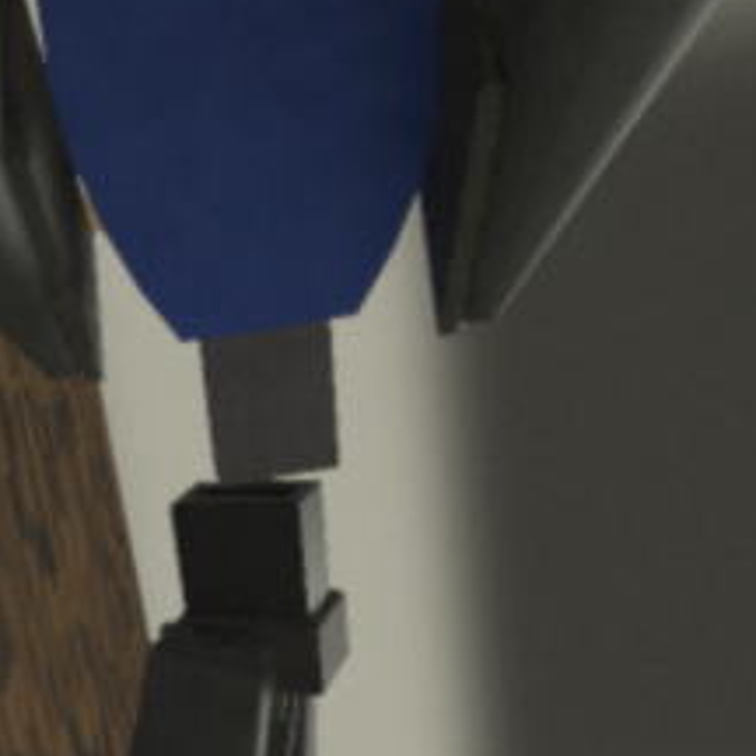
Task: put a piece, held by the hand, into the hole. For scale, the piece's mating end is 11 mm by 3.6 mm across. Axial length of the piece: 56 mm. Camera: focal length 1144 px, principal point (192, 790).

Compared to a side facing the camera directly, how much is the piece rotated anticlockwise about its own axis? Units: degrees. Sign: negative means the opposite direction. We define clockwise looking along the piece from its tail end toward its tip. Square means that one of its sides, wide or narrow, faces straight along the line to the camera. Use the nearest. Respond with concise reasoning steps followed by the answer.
Across its tip, its midline runs from (219, 481) to (333, 463)
Square to the camera, that would run from (219, 478) to (334, 465)
So it's rolled about 8° anticlockwise
Answer: 8
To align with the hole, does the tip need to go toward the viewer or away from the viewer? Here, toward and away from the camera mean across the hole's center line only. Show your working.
Tip at (276, 472), hole at (245, 490)
Gap along the axis ≈ 9.4 mm
Pushed straight in, it lands at (285, 569)
Its miss has a component of 83.0 px toward the viewer
Scale that way ≈ 2.94 px/mm
Offset = 83.0 / 2.94 = 28.2 mm
Answer: Away
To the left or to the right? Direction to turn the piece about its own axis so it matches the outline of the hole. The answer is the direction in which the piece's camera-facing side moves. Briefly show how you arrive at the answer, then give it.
Across its tip, its midline runs from (219, 481) to (333, 463)
Matched to the hole, that would run from (223, 472) to (332, 471)
So it's rolled about 28° to the right
Answer: Left
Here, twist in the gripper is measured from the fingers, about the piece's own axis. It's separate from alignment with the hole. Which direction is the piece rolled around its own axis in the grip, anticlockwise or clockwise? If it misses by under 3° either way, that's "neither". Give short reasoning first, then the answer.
Across its tip, its midline runs from (219, 481) to (333, 463)
Square in the fingers, that would run from (219, 479) to (334, 465)
So it's rolled about 7° anticlockwise
Answer: Anticlockwise
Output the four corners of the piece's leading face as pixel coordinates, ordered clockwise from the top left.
(217, 476), (329, 458), (336, 468), (222, 486)
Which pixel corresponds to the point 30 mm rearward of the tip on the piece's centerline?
(241, 89)
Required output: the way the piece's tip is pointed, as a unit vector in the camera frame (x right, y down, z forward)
[0.13, 0.84, 0.52]
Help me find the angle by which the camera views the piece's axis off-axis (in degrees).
73°
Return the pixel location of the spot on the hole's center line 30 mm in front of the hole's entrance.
(213, 205)
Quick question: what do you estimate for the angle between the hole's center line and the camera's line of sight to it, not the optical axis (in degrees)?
74°
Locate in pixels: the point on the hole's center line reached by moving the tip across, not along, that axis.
(236, 408)
